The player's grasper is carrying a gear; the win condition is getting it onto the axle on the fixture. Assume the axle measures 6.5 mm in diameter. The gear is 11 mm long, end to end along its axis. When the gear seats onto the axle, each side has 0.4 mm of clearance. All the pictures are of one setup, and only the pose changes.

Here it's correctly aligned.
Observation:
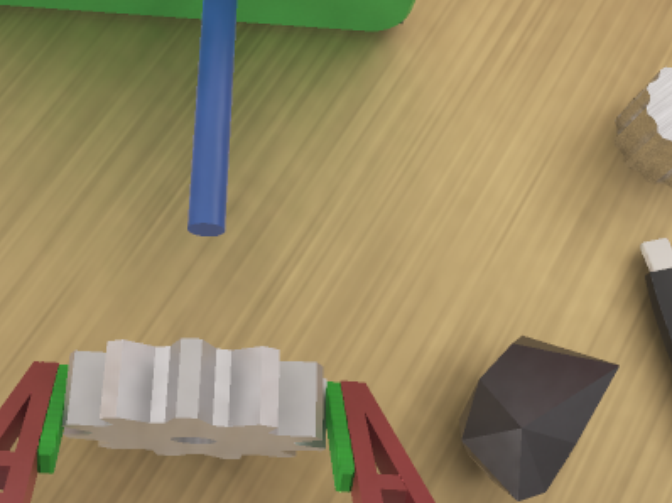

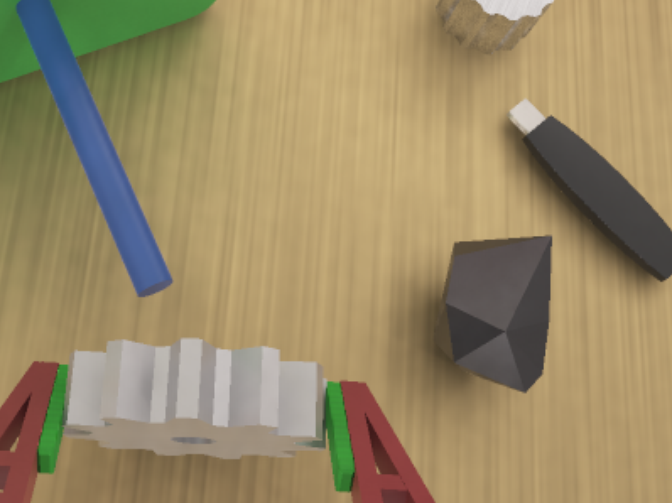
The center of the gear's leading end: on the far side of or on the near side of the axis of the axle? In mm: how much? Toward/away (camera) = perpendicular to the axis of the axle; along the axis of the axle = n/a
near side, 1.9 mm
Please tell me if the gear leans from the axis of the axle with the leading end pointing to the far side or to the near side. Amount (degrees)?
far side, 6 degrees

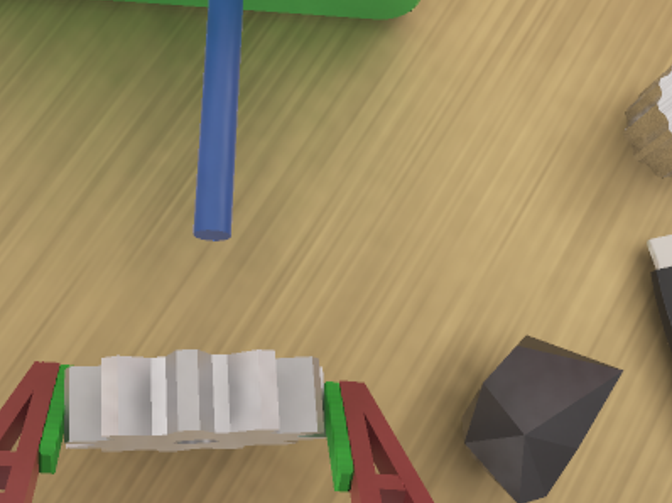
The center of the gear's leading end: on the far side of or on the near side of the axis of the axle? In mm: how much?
near side, 1.6 mm
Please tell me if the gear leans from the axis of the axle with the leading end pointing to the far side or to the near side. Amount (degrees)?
0 degrees

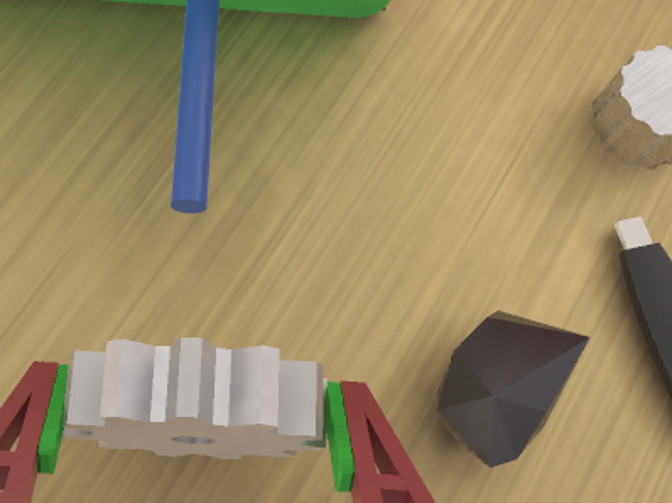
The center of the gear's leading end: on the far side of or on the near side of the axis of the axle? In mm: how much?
near side, 3.5 mm
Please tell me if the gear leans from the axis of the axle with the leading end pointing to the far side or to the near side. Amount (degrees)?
0 degrees

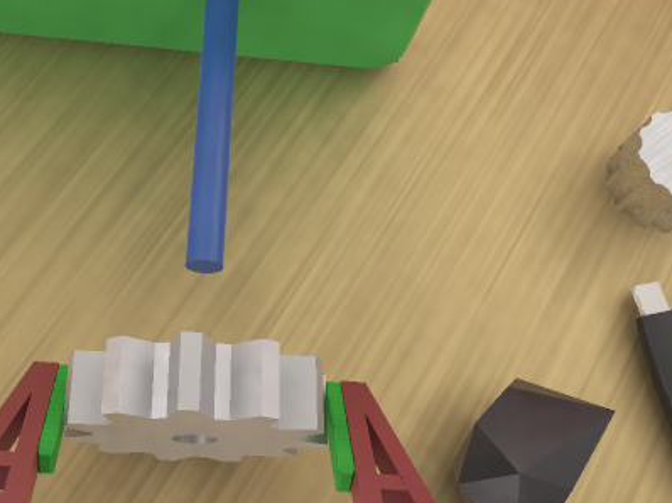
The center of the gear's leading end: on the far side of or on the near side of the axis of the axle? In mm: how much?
0.0 mm
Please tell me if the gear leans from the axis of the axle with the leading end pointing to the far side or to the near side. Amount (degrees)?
far side, 1 degree
